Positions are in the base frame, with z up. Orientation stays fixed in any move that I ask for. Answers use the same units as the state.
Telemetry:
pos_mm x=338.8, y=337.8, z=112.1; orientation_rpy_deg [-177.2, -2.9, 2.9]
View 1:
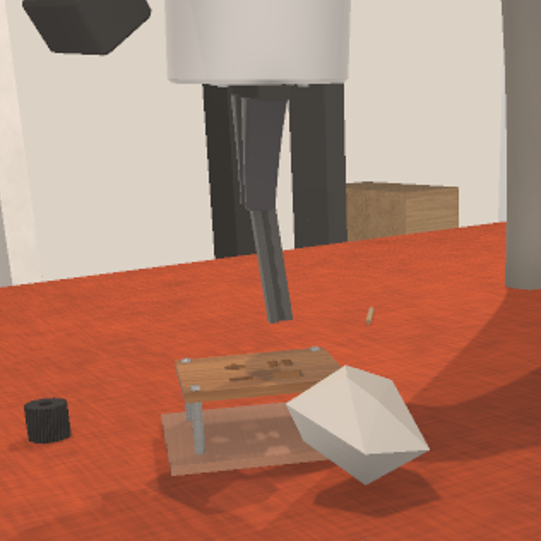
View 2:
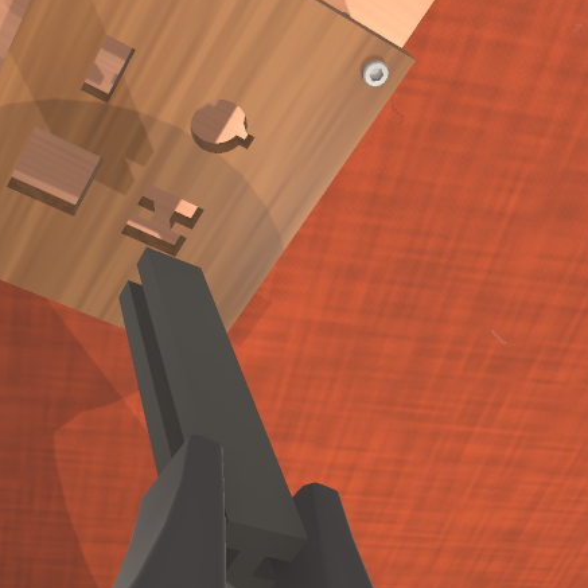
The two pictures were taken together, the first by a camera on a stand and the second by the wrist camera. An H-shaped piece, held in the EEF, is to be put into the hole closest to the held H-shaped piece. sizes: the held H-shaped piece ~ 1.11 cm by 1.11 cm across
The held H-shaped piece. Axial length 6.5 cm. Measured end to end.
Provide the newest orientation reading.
[-177.2, -2.9, 2.9]
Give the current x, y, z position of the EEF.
x=338.8, y=337.8, z=112.1
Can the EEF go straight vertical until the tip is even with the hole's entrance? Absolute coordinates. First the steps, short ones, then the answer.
Now at x=338.8, y=337.8, z=112.1
Move by x=0.0, y=0.0, z=-21.6
x: 338.8 + 0.0 = 338.8
y: 337.8 + 0.0 = 337.8
z: 112.1 - 21.6 = 90.5
So: x=338.8, y=337.8, z=90.5
